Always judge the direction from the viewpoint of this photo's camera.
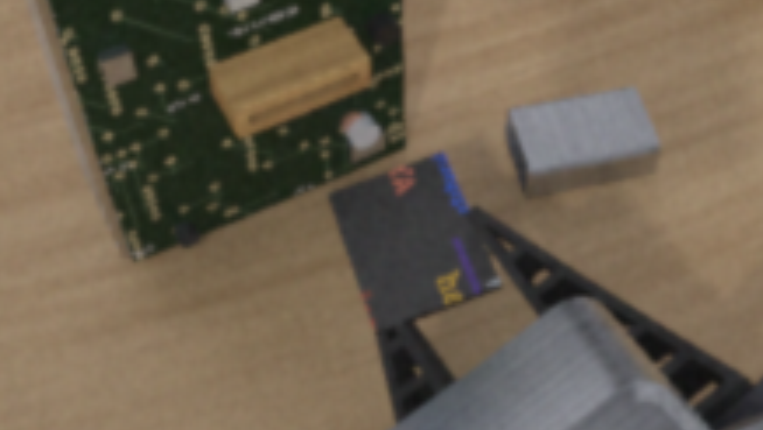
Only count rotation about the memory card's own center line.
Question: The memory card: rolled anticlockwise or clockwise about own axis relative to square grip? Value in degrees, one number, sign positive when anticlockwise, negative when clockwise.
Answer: -15
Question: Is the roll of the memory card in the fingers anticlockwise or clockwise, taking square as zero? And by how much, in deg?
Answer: Clockwise, 15°
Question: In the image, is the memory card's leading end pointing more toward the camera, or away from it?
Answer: Away
